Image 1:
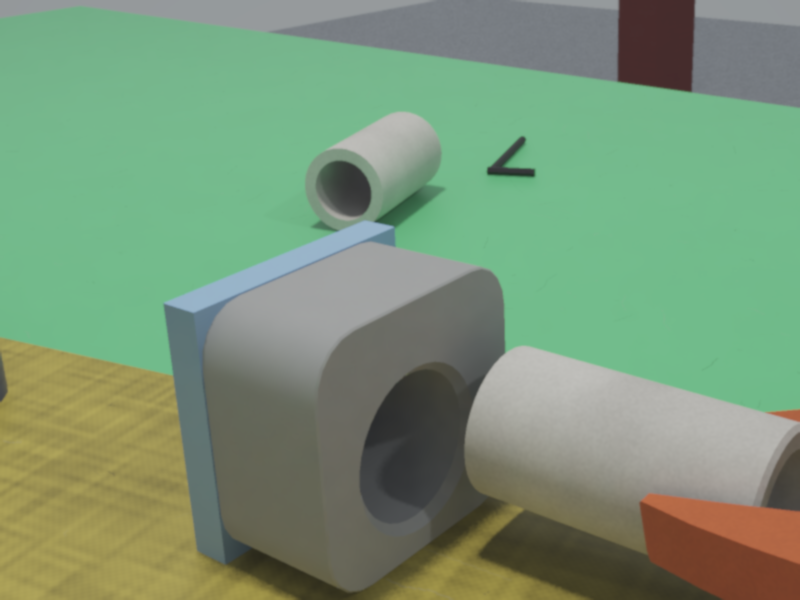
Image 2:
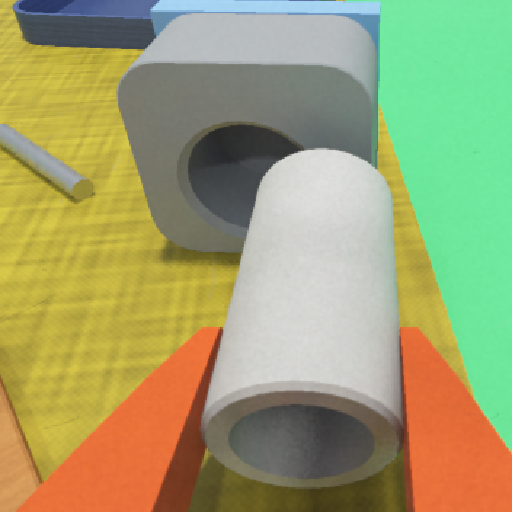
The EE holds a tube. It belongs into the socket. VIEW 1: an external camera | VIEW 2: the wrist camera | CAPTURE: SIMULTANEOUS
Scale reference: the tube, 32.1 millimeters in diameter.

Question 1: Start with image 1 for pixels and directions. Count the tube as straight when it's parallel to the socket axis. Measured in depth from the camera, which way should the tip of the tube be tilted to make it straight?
Away from the camera
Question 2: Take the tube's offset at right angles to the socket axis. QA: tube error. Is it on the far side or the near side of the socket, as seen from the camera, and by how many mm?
Far side, 16.0 mm
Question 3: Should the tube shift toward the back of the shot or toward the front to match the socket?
Toward the front
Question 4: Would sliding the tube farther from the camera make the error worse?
Yes
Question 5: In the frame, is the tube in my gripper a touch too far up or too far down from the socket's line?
up
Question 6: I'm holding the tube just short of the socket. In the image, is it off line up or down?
up
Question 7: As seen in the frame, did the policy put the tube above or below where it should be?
Above
